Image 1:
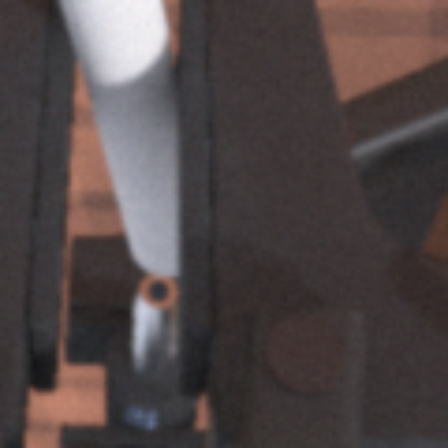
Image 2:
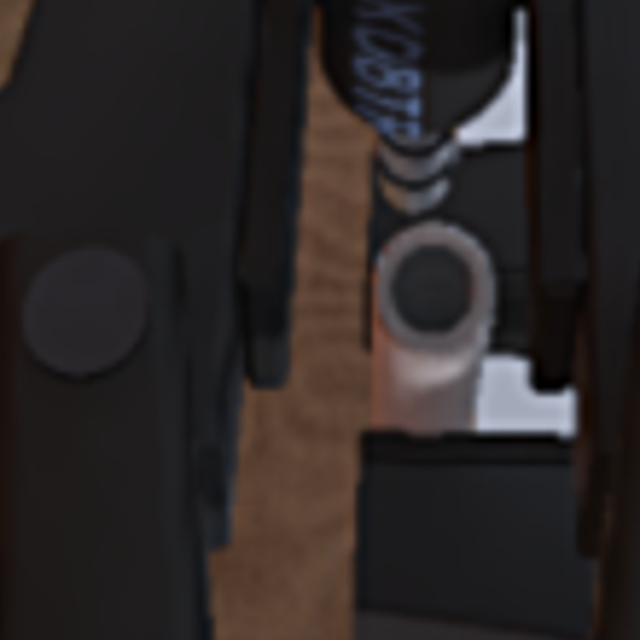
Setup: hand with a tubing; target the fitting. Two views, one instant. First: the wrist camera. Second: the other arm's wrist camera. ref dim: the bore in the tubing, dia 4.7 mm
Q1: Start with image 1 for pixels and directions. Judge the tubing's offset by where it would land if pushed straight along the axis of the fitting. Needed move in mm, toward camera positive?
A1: -1 mm
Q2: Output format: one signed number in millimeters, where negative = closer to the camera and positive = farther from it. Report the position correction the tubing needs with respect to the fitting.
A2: 1
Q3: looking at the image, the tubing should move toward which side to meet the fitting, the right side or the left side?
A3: the left side
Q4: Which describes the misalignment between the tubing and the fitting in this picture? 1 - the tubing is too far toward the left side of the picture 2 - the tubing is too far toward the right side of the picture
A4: 2
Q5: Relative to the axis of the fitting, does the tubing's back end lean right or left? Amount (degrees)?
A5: left, 9.6 deg
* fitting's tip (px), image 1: [158, 291]
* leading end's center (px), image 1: [171, 240]
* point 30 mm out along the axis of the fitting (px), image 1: [170, 100]
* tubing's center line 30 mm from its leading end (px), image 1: [117, 24]
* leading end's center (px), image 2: [433, 288]
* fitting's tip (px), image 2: [414, 179]
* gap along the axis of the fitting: 11 mm
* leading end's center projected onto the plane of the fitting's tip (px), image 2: [437, 194]
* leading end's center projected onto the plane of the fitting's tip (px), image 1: [166, 304]
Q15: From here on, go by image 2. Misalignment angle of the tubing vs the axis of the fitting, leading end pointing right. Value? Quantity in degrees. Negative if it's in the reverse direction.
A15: 0.4
